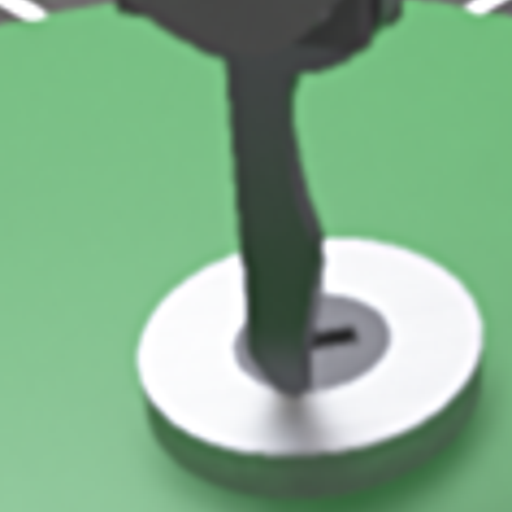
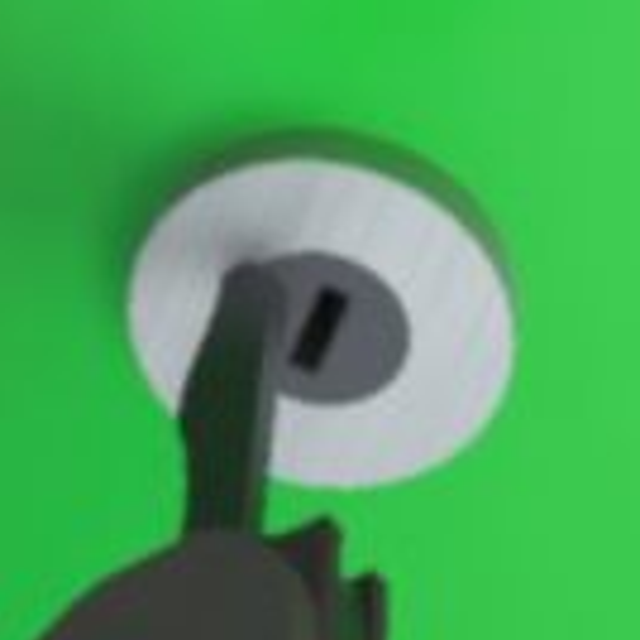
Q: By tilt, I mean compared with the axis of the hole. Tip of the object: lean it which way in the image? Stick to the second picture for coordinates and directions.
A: Right

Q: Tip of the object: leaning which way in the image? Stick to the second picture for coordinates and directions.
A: Left

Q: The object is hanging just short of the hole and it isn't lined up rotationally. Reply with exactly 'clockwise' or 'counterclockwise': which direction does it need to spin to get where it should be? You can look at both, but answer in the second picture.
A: counterclockwise

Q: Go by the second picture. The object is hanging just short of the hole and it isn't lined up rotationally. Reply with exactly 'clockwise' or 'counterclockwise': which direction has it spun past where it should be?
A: clockwise

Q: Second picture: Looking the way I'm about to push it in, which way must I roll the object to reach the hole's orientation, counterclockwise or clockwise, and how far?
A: Counterclockwise, 36°.

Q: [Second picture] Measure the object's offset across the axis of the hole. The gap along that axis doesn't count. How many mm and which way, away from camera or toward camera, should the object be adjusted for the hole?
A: 2.9 mm away from the camera.

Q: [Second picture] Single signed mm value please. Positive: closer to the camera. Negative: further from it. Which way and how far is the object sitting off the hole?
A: 2.9

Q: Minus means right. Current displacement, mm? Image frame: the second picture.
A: 6.2 mm
